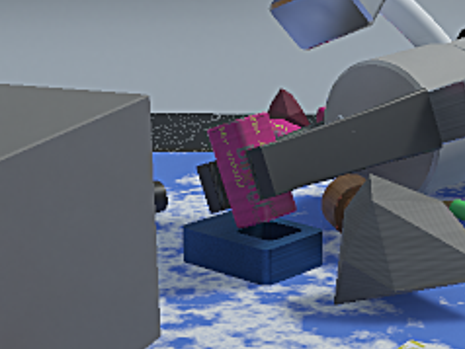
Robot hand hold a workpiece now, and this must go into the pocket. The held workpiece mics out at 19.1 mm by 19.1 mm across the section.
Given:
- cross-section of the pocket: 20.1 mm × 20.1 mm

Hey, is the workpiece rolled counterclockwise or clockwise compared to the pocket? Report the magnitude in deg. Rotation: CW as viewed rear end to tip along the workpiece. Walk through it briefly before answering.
Across its tip, its midline runs from (252, 225) to (282, 214)
Matched to the pocket, that would run from (252, 225) to (282, 214)
So it's rolled about 0°
=> 0°

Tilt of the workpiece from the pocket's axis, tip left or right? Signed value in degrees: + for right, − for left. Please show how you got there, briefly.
Tip at (267, 220)
30 mm back along its center line: (244, 145)
If it were straight, that would be at (266, 144)
The difference has a component of 22.4 px left
At about 2.61 px/mm, that's 22.4 / 2.61 = 8.6 mm
Its rear end leans asin(8.6 / 30) = 17° that way, so its tip points right
=> +17

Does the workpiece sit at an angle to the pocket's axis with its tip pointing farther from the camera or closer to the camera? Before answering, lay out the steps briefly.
If it were straight, the workpiece would be seen about 73° from end-on
It's seen about 87° from end-on
Its rear end leans 87 - 73 = 14° farther from the camera, so its tip points closer to the camera
=> closer

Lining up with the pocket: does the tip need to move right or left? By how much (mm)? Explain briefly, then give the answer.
Tip at (267, 220), pocket at (269, 230)
Gap along the axis ≈ 4.9 mm
Pushed straight in, it lands at (267, 231)
Its miss has a component of 1.6 px left
Scale that way ≈ 2.55 px/mm
Offset = 1.6 / 2.55 = 0.6 mm
=> right, 0.6 mm
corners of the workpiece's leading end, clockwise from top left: (237, 229), (267, 218), (298, 210), (267, 221)
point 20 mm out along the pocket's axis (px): (268, 181)
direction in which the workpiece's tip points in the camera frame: [0.29, 0.94, 0.16]
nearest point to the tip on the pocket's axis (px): (269, 218)
